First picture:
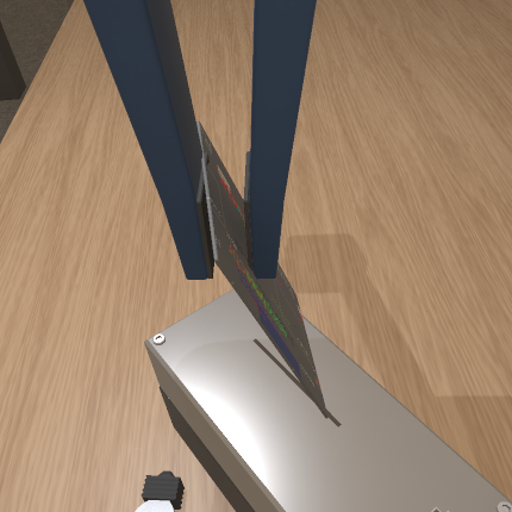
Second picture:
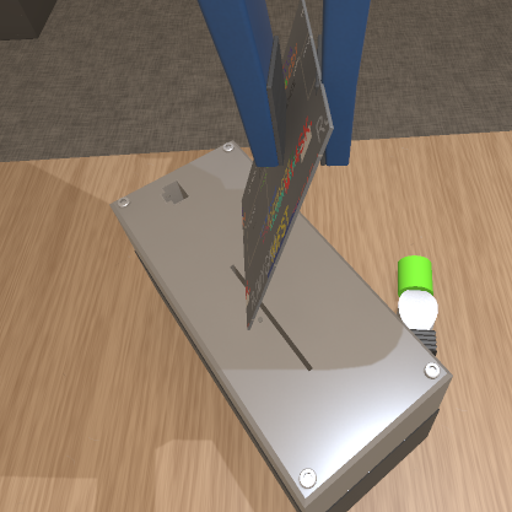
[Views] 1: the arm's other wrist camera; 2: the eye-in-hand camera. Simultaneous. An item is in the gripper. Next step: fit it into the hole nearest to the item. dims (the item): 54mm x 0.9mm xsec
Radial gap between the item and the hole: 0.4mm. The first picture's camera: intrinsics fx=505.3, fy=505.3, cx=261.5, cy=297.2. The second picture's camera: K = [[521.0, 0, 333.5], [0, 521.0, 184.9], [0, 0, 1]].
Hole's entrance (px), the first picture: x=294, y=379
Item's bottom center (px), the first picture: x=310, y=351
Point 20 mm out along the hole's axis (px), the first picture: x=294, y=351
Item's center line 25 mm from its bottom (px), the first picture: x=288, y=315
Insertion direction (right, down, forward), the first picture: [0.04, 0.67, 0.74]
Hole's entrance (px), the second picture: x=268, y=314
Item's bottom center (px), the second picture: x=245, y=259
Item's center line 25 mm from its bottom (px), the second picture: x=260, y=214
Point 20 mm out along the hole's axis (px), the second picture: x=262, y=288
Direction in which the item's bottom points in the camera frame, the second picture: [-0.31, 0.67, 0.67]
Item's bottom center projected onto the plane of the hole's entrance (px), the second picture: x=255, y=298
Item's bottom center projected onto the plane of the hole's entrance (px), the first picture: x=308, y=393

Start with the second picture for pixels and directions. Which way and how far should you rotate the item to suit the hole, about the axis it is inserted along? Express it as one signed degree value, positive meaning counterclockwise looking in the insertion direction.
+30°

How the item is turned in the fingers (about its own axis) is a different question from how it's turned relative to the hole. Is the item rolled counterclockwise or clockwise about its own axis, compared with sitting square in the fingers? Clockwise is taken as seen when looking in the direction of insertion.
Counterclockwise

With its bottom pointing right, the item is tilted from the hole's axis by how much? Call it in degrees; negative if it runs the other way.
-19

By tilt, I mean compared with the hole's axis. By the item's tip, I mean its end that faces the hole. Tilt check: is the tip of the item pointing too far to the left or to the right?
left

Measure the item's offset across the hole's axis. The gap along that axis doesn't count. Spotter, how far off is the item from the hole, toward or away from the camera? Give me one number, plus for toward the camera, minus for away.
-8 mm

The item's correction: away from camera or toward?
Toward the camera.

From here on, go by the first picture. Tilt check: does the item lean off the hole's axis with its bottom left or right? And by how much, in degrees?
18° right

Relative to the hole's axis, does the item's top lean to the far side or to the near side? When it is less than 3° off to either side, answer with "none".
Near side

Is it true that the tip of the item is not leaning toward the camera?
Yes

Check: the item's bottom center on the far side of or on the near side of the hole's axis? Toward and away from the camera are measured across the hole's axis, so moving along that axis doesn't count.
Near side

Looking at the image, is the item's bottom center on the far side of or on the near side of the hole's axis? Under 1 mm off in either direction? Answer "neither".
Near side
